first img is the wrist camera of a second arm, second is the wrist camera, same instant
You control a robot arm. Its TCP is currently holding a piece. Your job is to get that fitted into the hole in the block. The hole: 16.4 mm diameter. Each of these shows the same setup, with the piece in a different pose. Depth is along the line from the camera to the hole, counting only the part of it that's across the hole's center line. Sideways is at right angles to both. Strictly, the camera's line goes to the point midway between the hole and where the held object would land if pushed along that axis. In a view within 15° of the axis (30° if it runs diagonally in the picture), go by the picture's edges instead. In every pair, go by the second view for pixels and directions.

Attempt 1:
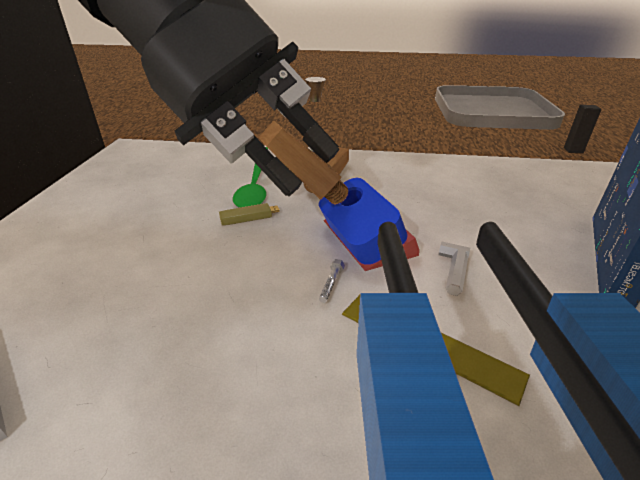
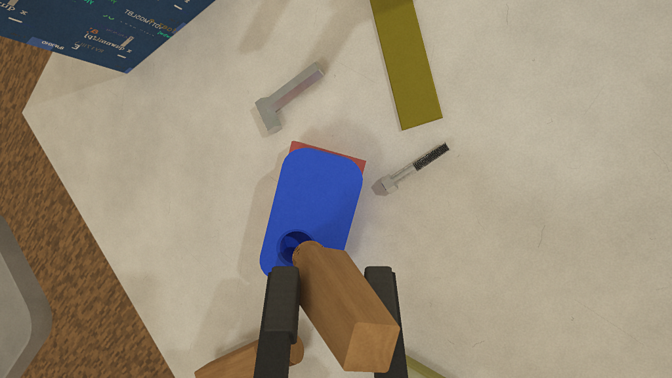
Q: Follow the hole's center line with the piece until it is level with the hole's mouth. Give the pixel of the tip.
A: (309, 251)

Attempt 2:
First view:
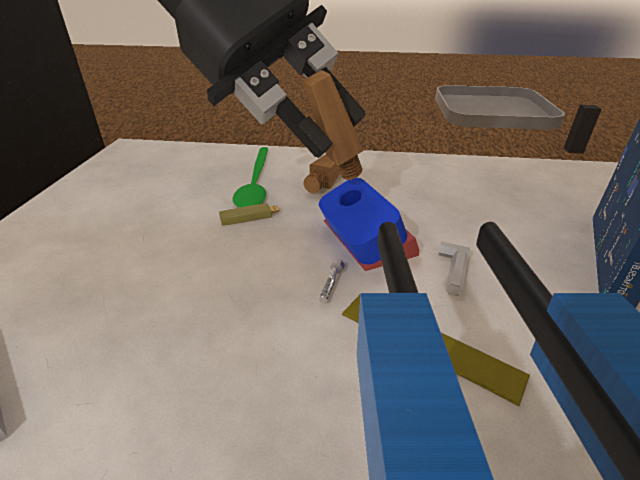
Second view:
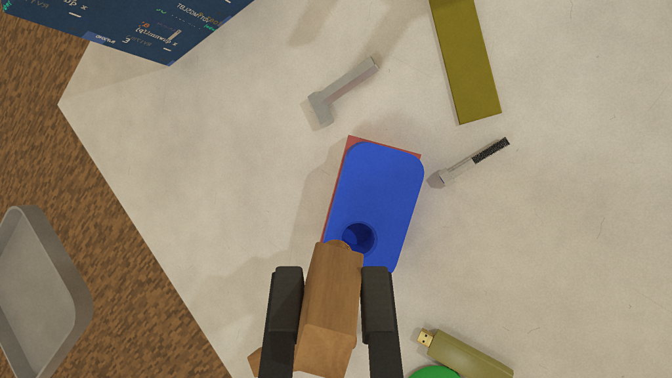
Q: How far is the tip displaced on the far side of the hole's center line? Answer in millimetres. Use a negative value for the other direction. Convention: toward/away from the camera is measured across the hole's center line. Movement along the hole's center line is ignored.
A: +2.3
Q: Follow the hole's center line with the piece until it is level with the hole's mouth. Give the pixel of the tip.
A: (335, 246)

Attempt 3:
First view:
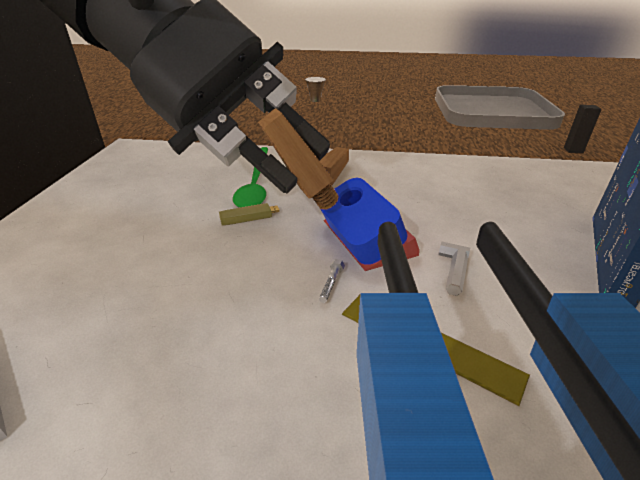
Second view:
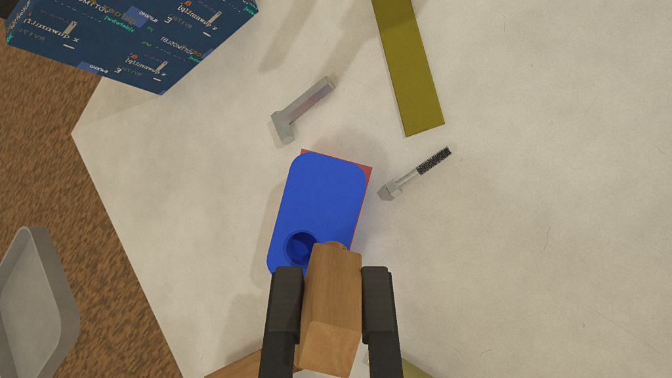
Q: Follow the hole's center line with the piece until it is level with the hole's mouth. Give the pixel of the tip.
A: (334, 252)

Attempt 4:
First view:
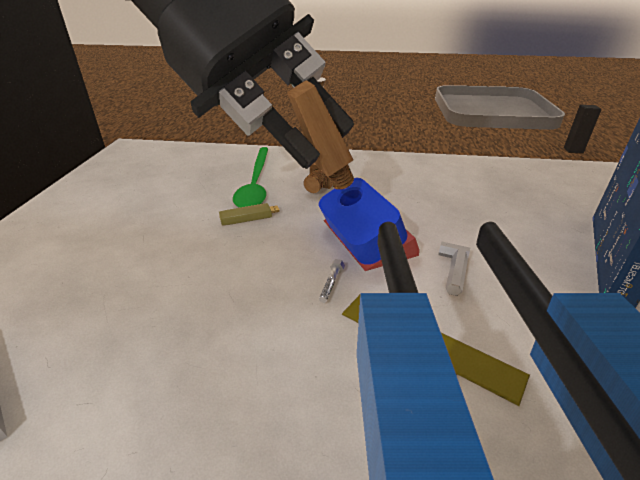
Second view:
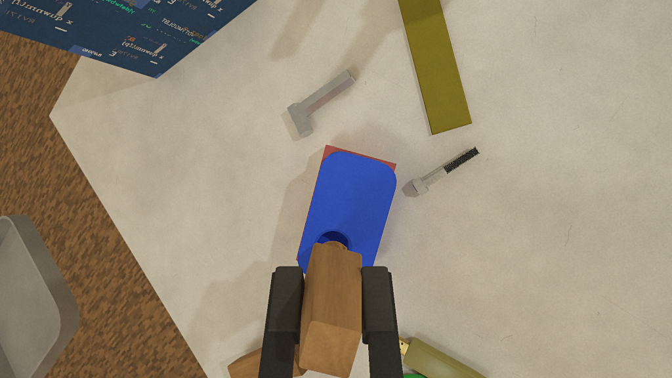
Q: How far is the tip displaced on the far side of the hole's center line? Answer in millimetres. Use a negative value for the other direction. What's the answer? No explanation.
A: 0.0
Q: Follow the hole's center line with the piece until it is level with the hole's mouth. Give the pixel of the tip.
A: (332, 247)

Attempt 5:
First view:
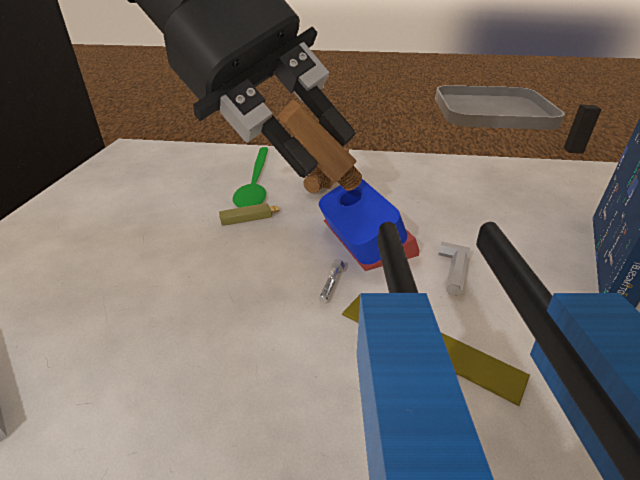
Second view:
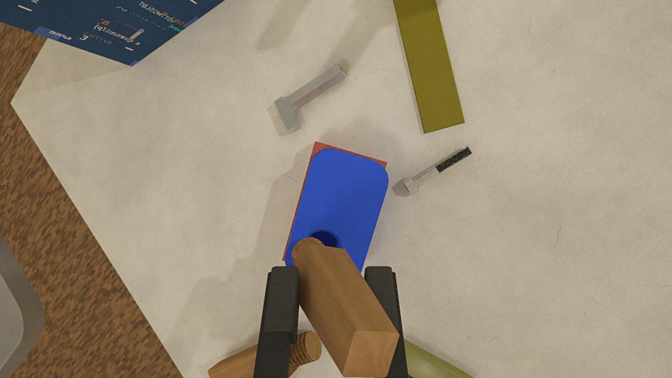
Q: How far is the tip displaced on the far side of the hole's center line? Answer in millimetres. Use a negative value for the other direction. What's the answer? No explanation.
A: -0.8
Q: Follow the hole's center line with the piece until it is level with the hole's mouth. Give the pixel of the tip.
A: (308, 246)

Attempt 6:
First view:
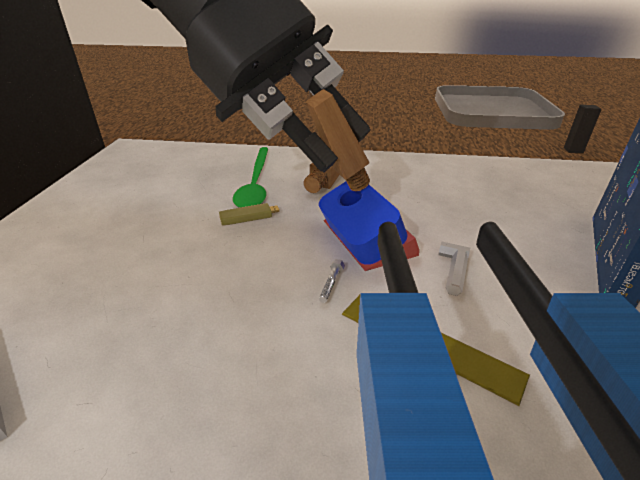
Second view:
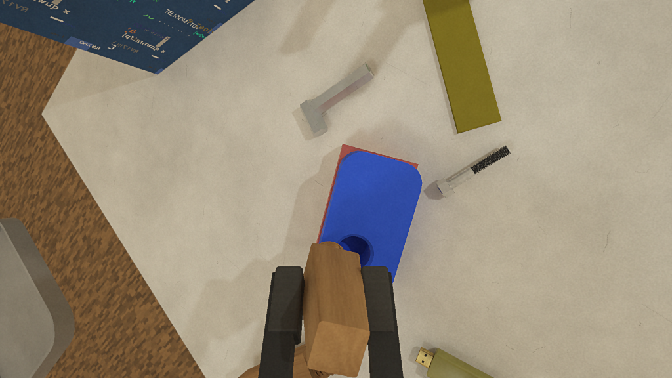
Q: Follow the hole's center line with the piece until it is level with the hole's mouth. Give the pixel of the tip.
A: (328, 255)
